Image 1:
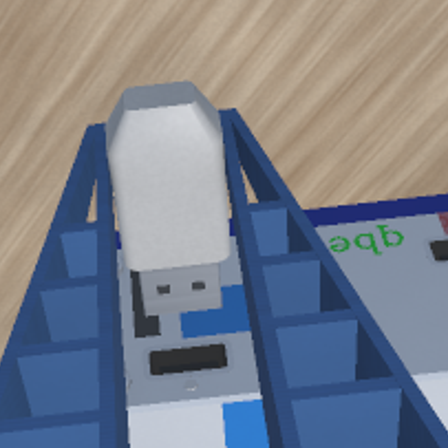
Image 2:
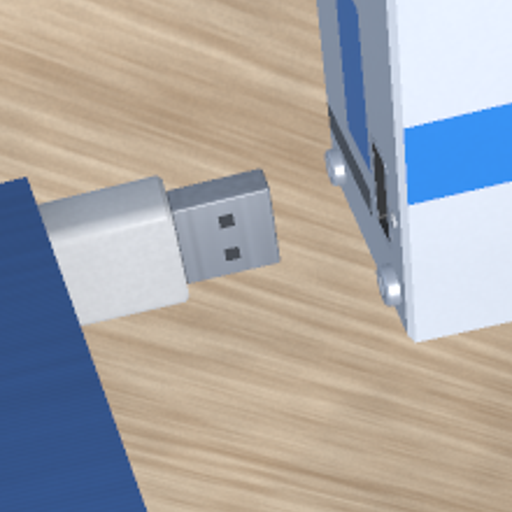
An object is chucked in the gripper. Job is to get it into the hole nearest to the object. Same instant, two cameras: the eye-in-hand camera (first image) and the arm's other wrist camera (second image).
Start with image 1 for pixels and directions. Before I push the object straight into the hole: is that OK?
Yes. It's lined up and straight, so guide it straight in.
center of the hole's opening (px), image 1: (188, 359)
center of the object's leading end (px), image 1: (182, 302)
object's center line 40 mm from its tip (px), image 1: (159, 97)
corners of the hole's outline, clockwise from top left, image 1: (148, 351), (224, 343), (228, 367), (150, 376)
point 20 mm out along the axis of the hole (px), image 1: (178, 274)
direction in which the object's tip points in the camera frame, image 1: [0.09, 0.76, 0.64]
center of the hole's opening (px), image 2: (381, 192)
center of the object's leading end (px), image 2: (271, 215)
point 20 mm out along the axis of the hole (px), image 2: (219, 230)
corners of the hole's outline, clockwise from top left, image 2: (371, 139), (384, 163), (390, 244), (378, 219)
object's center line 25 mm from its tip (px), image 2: (74, 262)
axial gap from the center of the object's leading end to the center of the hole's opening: 13 mm
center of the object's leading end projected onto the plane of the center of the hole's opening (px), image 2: (380, 190)
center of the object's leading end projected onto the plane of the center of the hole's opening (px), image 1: (189, 358)
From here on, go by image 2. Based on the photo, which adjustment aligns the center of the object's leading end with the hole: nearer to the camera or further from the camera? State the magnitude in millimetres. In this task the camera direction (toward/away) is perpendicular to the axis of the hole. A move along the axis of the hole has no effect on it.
0 mm
